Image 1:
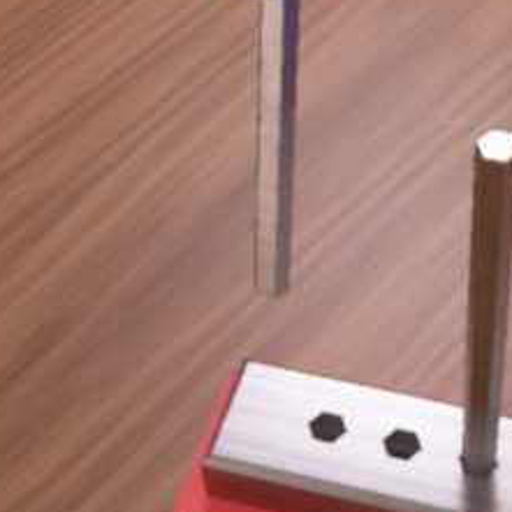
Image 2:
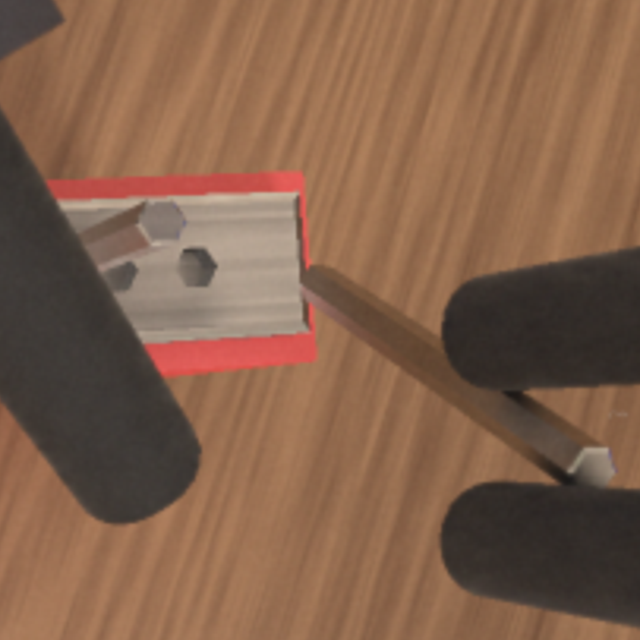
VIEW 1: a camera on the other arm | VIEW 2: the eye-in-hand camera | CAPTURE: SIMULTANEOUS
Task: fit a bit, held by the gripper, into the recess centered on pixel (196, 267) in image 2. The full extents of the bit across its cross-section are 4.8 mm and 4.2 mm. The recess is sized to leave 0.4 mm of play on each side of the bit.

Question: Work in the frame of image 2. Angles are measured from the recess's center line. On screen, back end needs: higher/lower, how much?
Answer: Higher, 18.4°
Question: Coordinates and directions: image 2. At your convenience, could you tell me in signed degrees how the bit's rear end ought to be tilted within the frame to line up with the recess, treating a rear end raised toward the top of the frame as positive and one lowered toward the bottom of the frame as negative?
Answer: +18.4°
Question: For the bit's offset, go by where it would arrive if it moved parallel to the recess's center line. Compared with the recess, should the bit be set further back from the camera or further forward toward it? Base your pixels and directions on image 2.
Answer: Further forward
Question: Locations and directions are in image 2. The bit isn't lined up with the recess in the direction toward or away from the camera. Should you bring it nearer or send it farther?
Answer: Nearer
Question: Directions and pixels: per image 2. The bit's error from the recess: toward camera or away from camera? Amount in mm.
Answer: Away from camera, 6.6 mm.
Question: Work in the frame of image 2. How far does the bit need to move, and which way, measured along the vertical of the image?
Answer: 5.4 mm toward the top
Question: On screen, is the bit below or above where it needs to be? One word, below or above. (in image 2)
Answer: below
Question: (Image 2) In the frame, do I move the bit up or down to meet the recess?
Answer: up
